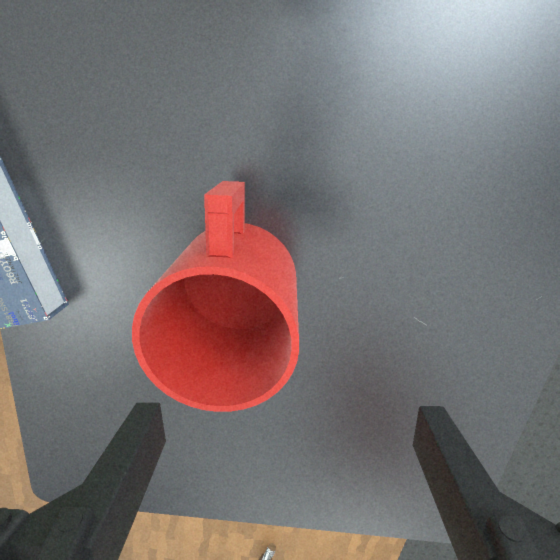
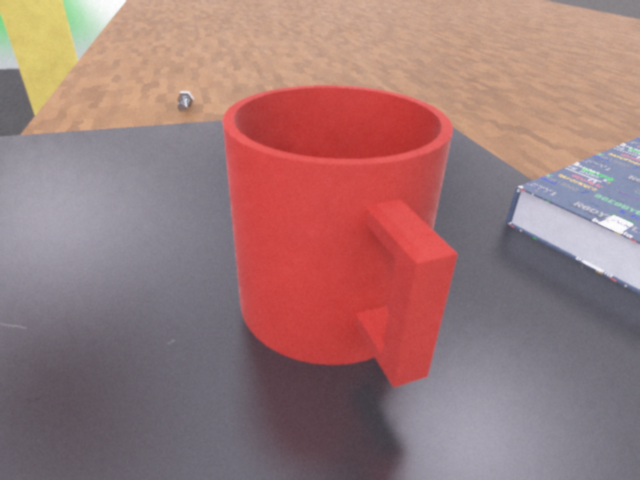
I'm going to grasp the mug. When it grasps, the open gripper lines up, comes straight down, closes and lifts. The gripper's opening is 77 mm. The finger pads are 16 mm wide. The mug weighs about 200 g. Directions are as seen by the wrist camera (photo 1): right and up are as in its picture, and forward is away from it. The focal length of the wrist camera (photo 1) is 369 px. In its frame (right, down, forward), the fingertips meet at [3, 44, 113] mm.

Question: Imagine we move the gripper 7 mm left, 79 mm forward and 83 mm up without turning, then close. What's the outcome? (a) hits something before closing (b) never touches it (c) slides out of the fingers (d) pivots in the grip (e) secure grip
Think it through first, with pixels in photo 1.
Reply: Open fingertips: [197, 205] and [345, 205]
Their height above the table: 35 mm
Way in: clear.
The fingers overlap it by 34 mm from their tips.
Width at the pads: 17 mm
Once gripped, the pads press on it head-on.
Weight: about 200 g
Center of mass: [230, 292], 52 mm horizontally from the middle of where it's gripped
The pads can hold that.
Answer: e
